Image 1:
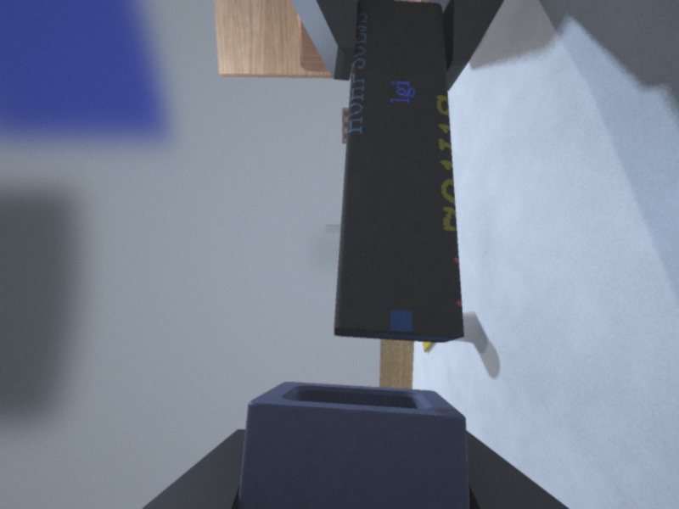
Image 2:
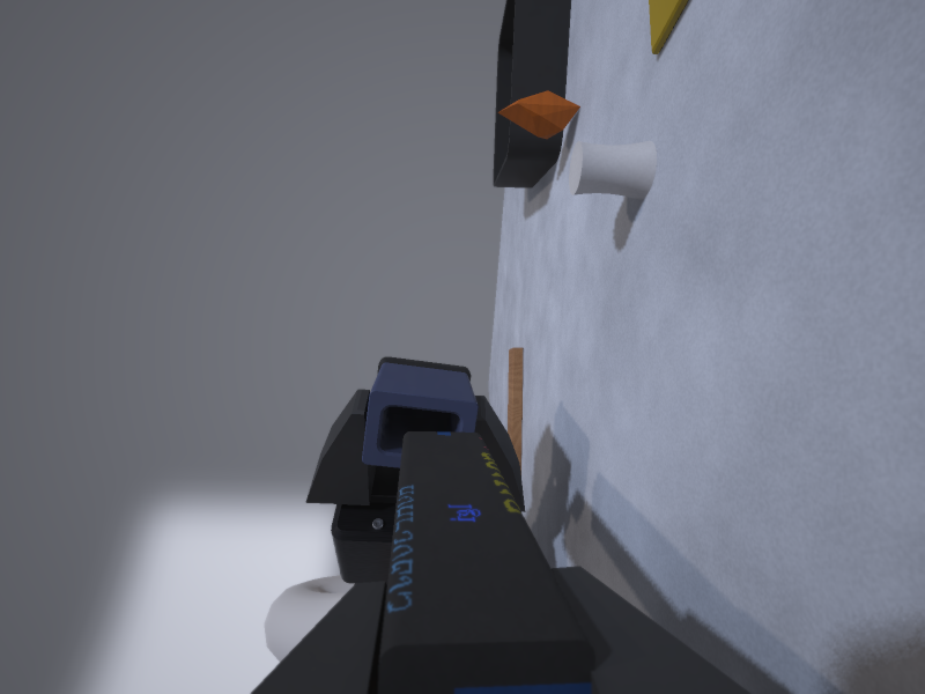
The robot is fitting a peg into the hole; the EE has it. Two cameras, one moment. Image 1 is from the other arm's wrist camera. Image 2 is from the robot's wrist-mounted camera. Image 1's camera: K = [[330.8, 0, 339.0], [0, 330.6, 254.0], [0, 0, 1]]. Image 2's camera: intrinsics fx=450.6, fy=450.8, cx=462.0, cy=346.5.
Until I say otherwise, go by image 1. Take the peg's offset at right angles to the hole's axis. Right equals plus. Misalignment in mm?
8 mm

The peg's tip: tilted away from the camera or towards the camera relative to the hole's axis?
towards

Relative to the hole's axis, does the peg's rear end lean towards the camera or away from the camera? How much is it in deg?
away, 7°

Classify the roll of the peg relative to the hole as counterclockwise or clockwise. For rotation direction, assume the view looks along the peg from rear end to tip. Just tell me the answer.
counterclockwise

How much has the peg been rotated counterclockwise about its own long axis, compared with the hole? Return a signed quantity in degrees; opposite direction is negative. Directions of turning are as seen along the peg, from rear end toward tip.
5

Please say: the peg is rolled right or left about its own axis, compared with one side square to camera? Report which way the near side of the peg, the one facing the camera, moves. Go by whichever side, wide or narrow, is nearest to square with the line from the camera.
right

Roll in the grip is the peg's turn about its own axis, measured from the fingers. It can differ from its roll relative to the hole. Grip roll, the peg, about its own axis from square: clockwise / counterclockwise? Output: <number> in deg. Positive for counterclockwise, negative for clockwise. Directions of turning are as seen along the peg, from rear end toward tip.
-5

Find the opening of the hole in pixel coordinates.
(356, 395)

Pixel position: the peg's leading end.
(394, 335)

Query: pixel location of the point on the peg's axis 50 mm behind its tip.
(394, 155)

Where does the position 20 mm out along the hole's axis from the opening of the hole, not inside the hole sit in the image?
(359, 307)

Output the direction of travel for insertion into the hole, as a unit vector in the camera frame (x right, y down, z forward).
[-0.05, 0.97, -0.23]

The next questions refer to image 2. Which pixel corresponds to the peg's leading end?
(442, 455)

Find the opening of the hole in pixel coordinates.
(420, 433)

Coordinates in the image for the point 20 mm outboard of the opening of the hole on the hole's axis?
(419, 456)

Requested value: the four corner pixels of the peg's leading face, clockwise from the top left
(403, 431), (482, 432), (480, 478), (401, 477)

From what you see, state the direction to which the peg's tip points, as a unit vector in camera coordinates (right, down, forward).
[-0.10, -0.07, 0.99]

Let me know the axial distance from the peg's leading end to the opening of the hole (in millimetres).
14 mm

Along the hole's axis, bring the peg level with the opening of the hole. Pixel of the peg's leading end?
(441, 439)

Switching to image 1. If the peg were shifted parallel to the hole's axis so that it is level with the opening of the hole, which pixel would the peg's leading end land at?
(393, 399)

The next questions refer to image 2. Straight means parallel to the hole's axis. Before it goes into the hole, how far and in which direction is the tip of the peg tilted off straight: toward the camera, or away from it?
7° away from the camera

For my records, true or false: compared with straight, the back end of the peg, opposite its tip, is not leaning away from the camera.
True
